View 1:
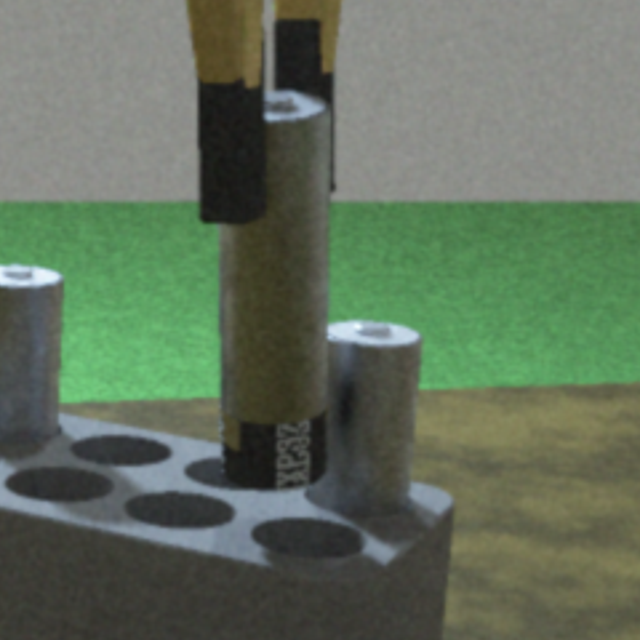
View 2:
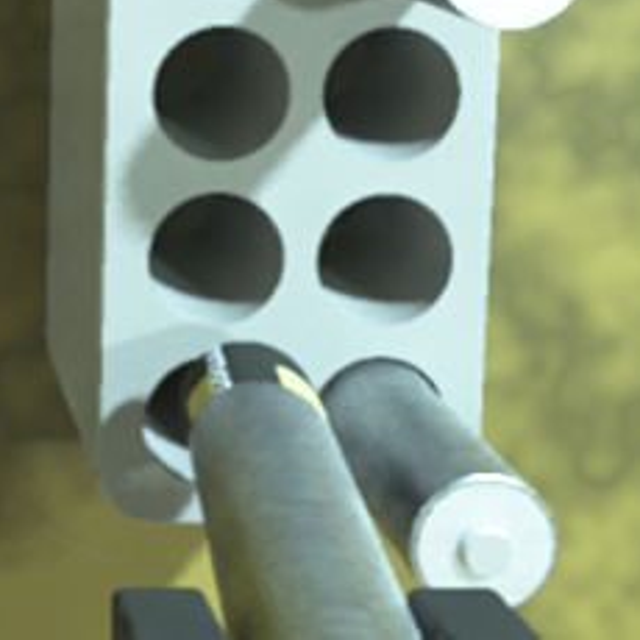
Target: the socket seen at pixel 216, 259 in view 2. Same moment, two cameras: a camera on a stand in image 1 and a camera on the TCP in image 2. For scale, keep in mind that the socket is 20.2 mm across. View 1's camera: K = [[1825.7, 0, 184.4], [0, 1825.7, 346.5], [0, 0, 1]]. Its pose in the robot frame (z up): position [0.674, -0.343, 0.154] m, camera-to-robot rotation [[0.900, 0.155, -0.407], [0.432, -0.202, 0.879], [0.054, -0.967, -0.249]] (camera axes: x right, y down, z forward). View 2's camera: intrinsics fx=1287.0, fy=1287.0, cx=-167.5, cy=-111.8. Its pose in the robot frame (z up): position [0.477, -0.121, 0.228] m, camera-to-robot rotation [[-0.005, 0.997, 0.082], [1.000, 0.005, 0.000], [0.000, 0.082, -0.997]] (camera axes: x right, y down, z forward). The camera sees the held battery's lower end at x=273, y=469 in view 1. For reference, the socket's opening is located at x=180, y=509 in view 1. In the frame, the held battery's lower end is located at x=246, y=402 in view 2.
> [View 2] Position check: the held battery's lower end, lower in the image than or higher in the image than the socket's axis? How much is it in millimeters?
Lower, 17 mm
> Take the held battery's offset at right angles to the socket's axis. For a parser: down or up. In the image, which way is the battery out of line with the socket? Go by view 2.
down
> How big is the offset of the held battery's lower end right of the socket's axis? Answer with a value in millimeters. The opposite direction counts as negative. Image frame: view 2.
2
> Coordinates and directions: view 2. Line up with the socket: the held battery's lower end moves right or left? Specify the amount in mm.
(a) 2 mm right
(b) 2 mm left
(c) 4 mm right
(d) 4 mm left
b
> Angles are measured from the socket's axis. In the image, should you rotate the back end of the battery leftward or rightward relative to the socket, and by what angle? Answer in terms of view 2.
Rightward, 10°
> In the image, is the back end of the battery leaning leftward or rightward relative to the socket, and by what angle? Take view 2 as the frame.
Leftward, 10°
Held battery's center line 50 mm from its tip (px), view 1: x=273, y=194
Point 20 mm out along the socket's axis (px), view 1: x=186, y=401
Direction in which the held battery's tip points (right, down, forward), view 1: [0.02, 0.92, 0.39]
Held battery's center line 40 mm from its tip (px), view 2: x=301, y=576
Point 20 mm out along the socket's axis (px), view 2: x=261, y=315
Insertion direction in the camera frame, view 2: [0.00, -0.08, 1.00]
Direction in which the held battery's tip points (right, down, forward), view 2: [0.17, -0.08, 0.98]
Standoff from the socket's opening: 10 mm
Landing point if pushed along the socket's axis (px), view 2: x=224, y=369
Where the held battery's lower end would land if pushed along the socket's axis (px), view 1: x=269, y=525
